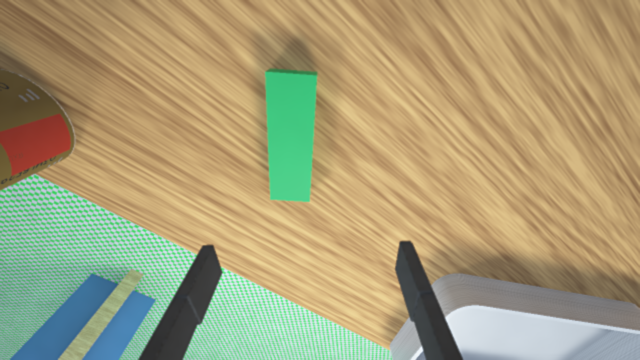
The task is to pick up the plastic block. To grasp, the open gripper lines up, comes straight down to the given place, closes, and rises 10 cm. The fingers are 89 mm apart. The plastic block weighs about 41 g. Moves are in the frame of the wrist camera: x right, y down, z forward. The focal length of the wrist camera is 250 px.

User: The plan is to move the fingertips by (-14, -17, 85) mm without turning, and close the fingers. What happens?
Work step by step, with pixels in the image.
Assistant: Open fingertips: (243, 206) and (349, 204)
Their height above the table: 3 mm
Way in: clear.
Between the pads: nothing. They close 4 mm to the side of it.
Answer: The fingers miss it, and close on air.

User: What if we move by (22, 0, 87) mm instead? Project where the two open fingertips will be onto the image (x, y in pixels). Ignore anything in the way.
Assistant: (286, 226) and (391, 224)

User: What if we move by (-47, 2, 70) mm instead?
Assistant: (195, 233) and (308, 230)

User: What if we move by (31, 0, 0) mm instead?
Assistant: (280, 258) and (459, 255)

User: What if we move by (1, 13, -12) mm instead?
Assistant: (210, 295) and (407, 291)
